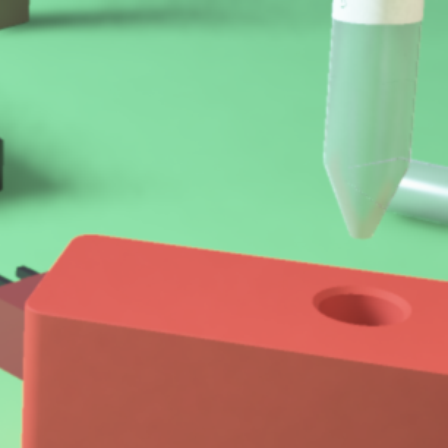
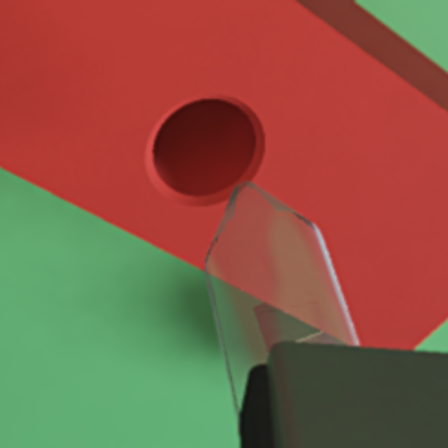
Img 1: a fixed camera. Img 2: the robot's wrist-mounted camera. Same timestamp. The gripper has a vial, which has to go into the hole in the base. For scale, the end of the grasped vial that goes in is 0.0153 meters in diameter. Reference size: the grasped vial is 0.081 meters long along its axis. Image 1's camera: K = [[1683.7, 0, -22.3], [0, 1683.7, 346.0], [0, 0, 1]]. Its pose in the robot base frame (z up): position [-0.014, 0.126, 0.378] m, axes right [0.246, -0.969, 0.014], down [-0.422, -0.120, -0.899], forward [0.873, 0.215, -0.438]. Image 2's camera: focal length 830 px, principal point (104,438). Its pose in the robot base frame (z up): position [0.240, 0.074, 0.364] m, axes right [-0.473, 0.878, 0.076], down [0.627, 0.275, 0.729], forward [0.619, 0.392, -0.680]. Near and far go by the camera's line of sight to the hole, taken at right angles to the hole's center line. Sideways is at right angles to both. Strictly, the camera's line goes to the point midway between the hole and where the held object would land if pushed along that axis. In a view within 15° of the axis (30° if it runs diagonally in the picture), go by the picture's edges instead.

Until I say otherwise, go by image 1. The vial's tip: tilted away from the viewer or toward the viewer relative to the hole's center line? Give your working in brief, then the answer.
Tip at (361,236)
30 mm back along its center line: (373,72)
If it were straight, that would be at (380,77)
The difference has a component of 4.7 px away from the viewer
At about 1.61 px/mm, that's 4.7 / 1.61 = 2.9 mm
Its tail end leans asin(2.9 / 30) = 6° that way, so its tip points toward the viewer
So: Toward

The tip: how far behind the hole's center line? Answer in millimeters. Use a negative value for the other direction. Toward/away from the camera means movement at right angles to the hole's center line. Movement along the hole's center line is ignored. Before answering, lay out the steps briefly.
Image 1: tip at (361,236), hole at (361,305)
Image 2: tip at (245,193), hole at (205,153)
Let g be the gap along the axis, d the offset away from image 1's camera, and s the offset to the right in image 1
s ≈ -1.7 mm
In image 1 it looks 12.6 mm out along the axis: 0.92 g + 0.4 d = 12.6
In image 2 it looks 3.5 mm across the axis (right is positive): -0.76 d - 0.65 s = 3.5
Solving: g = 15.1 mm, d = -3.2 mm
So: -3.2

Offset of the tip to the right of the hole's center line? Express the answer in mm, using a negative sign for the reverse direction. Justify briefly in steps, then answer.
Tip at (361,236), hole at (361,305)
Gap along the axis ≈ 15.1 mm
Pushed straight in, it lands at (351,311)
Its miss has a component of 9.1 px to the left
Scale that way ≈ 5.46 px/mm
Offset = 9.1 / 5.46 = 1.7 mm
So: -1.7

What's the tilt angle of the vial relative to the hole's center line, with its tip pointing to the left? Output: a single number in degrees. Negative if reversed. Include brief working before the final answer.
Tip at (361,236)
30 mm back along its center line: (373,72)
If it were straight, that would be at (380,77)
The difference has a component of 7.9 px to the left
At about 5.82 px/mm, that's 7.9 / 5.82 = 1.4 mm
Its tail end leans asin(1.4 / 30) = 3° that way, so its tip points to the right
So: -3
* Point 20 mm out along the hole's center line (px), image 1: (374,206)
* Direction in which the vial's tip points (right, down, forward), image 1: [0.01, 0.94, 0.34]
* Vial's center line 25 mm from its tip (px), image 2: (281,322)
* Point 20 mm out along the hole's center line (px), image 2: (228,226)
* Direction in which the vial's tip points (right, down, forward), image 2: [-0.07, -0.80, 0.60]
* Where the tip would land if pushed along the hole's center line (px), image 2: (226,140)

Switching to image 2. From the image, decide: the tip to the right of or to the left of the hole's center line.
Right

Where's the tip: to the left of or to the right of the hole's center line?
Right
